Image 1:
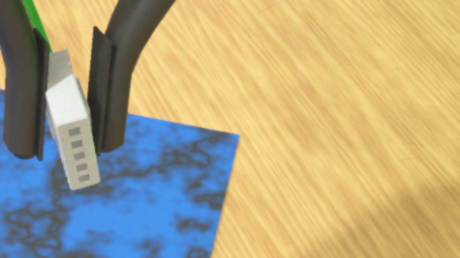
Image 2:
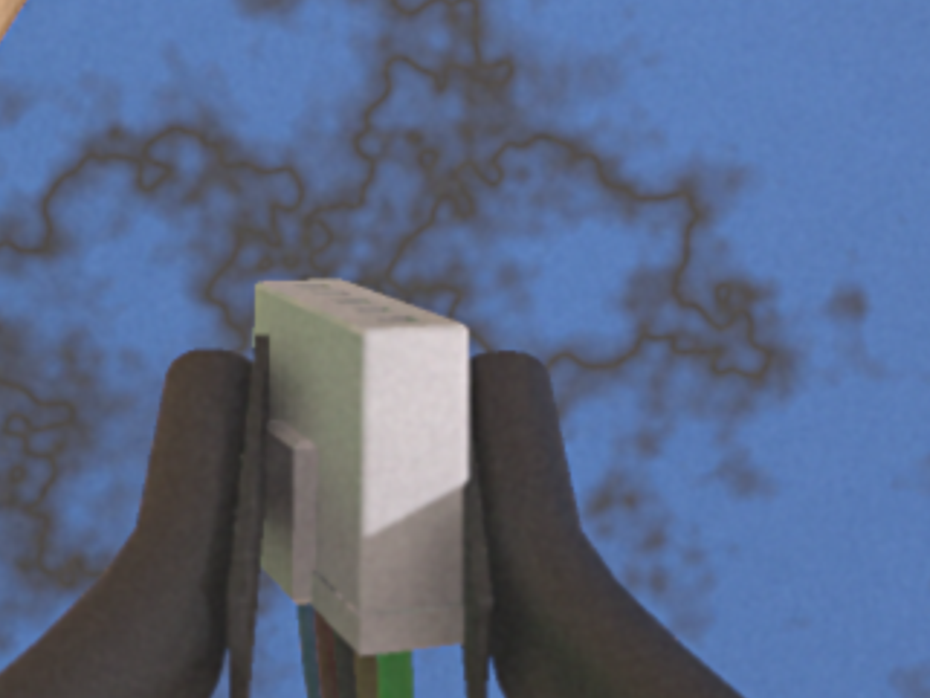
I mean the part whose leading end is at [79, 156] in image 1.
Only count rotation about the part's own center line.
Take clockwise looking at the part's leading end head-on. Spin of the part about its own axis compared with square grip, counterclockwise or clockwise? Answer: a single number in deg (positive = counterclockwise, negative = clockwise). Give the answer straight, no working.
18

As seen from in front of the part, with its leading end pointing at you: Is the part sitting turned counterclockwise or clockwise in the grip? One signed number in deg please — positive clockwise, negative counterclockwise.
-18

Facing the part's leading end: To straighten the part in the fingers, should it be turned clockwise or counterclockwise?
Clockwise
